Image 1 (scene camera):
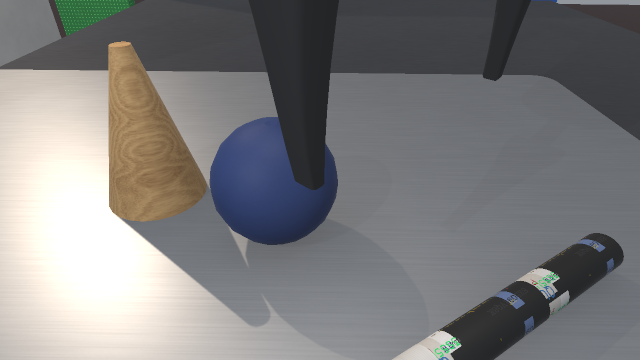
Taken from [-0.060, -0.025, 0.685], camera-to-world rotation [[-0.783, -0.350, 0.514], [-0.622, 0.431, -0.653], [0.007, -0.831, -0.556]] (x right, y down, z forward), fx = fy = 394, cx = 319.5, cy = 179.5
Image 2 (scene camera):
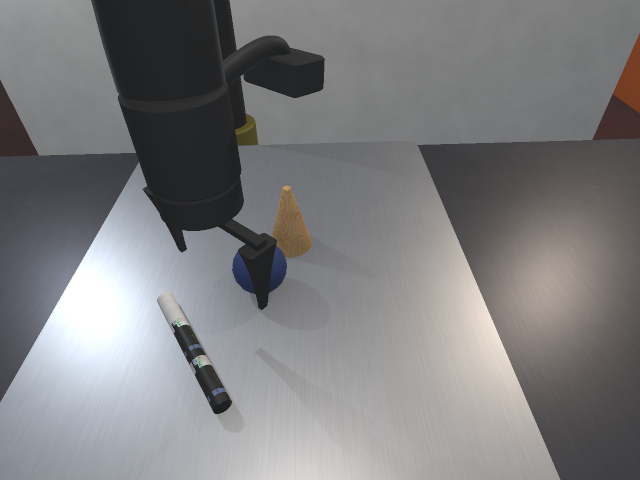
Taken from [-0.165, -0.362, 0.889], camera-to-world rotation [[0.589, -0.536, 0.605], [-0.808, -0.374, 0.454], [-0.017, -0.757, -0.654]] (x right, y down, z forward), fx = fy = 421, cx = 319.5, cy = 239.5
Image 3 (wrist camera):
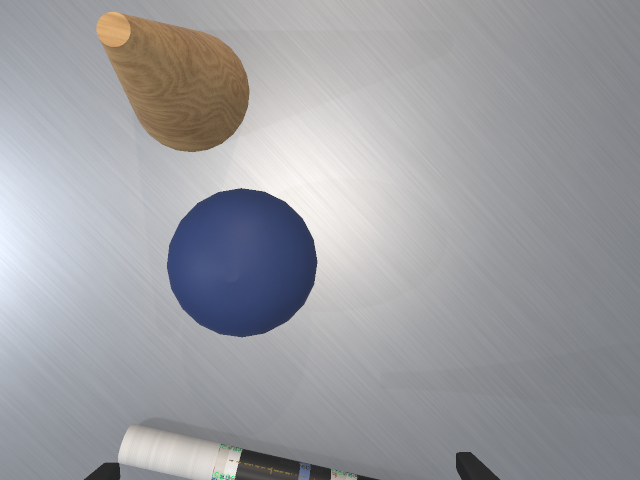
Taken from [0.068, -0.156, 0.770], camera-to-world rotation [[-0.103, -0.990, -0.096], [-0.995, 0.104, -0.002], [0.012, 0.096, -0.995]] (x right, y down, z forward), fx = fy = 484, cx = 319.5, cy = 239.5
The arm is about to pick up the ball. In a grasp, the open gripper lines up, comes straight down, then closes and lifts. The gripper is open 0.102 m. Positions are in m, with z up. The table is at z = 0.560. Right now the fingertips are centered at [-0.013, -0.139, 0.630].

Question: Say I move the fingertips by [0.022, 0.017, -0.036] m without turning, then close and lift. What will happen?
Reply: The fingers miss it, and close on air.

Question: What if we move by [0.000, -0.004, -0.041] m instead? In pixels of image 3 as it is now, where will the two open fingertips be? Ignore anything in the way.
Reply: [173, 409] and [436, 401]
